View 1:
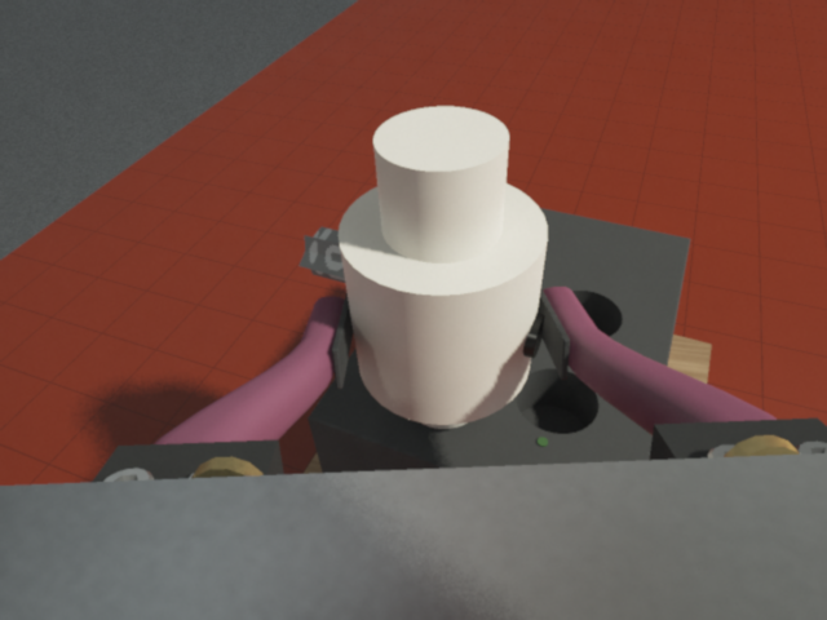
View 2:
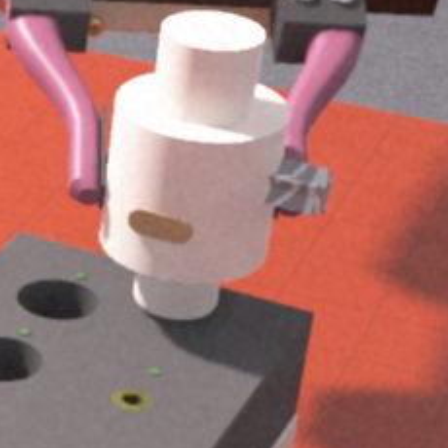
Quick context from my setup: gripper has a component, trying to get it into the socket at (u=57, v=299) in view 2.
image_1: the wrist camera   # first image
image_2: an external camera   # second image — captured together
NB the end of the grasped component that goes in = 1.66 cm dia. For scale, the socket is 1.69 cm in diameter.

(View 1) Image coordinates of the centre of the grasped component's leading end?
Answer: (444, 397)
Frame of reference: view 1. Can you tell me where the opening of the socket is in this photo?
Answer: (556, 399)
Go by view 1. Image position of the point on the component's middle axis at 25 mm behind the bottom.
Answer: (443, 308)
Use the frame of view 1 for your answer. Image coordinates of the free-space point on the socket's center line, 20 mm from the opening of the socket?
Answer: (570, 332)
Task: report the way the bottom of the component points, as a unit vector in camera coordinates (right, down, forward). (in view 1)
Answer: [0.04, 0.73, 0.69]
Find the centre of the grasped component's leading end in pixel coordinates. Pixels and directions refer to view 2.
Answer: (174, 299)
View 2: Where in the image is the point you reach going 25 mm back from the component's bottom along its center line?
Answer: (190, 189)
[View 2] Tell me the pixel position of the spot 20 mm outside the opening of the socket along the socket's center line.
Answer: (66, 212)
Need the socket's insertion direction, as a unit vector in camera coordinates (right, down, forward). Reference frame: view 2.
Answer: [-0.01, 0.86, 0.51]
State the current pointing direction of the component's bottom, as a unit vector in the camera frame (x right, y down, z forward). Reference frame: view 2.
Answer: [-0.01, 0.85, 0.52]
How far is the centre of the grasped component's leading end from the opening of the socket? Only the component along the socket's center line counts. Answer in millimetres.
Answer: 1.9 mm
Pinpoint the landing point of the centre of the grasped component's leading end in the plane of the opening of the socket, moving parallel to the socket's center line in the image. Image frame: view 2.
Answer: (173, 307)
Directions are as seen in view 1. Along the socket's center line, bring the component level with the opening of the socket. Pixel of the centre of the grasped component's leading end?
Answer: (444, 402)
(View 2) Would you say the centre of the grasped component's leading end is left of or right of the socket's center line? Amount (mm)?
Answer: 23.3 mm right
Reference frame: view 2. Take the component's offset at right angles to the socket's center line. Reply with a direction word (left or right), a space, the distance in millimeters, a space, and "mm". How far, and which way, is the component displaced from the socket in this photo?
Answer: right 23.3 mm
